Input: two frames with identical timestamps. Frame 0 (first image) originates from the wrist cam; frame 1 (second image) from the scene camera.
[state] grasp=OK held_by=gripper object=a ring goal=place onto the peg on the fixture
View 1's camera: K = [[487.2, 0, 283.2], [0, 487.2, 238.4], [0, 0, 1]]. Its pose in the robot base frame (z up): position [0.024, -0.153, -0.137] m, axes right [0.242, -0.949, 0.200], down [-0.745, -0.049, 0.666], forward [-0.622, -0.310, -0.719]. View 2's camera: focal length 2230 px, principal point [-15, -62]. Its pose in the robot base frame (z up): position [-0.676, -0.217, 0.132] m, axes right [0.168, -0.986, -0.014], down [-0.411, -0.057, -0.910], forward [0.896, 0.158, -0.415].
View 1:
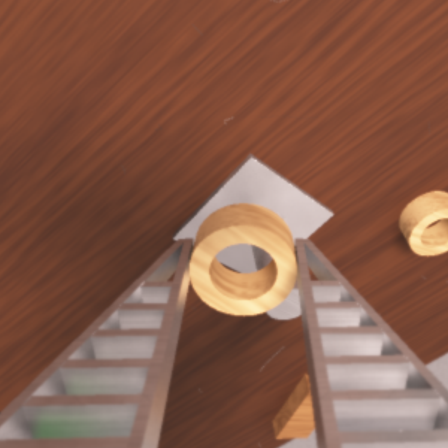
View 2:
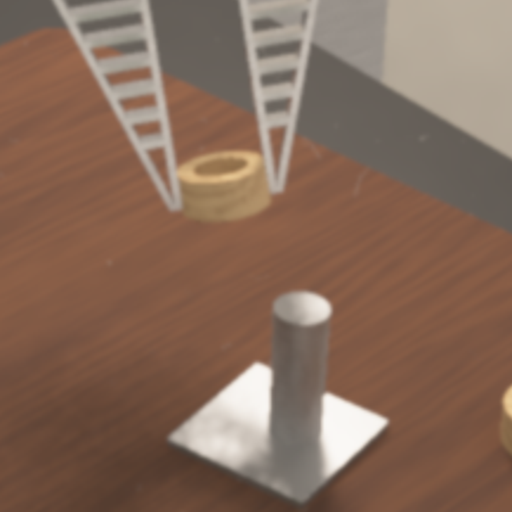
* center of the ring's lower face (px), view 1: [244, 247]
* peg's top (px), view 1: [288, 304]
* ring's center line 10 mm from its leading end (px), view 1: [243, 266]
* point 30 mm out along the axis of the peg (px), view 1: [308, 376]
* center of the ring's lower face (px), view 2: [226, 205]
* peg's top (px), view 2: [301, 308]
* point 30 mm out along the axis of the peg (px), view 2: [306, 222]
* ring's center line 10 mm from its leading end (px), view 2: [222, 175]
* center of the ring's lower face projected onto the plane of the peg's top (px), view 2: [225, 235]
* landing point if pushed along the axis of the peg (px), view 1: [239, 222]
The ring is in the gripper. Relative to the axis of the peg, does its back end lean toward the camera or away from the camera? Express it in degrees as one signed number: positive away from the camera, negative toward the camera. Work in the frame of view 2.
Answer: +11.0
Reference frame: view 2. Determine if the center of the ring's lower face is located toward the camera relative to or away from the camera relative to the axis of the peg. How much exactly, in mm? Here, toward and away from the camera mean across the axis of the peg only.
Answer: away, 37.9 mm
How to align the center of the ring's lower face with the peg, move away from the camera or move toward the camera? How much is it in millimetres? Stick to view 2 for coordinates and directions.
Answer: toward, 37.9 mm
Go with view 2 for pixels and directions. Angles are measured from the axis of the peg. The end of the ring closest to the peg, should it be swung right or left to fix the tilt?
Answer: It should be swung left.
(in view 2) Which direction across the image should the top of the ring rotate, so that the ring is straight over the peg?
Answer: Right
